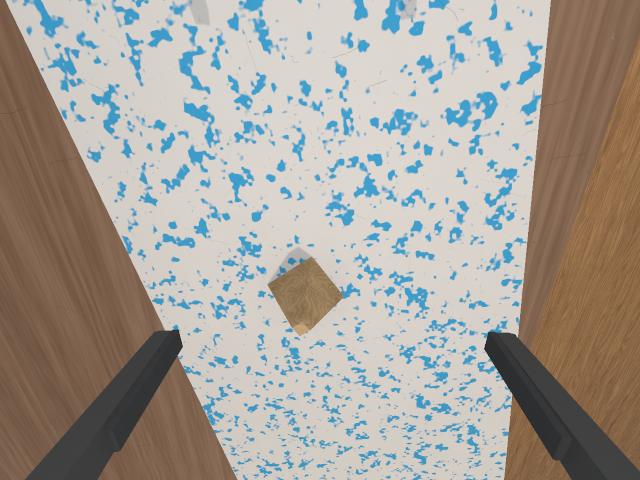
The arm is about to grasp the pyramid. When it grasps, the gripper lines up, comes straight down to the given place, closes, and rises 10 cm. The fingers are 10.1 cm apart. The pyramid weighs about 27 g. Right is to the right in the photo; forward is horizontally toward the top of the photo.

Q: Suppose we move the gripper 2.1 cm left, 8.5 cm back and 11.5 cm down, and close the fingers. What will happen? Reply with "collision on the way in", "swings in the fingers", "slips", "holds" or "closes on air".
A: slips

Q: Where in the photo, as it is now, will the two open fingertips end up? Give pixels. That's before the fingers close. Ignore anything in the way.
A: (239, 319) and (367, 319)

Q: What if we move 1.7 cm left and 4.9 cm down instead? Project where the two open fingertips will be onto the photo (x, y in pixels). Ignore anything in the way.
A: (191, 267) and (402, 267)
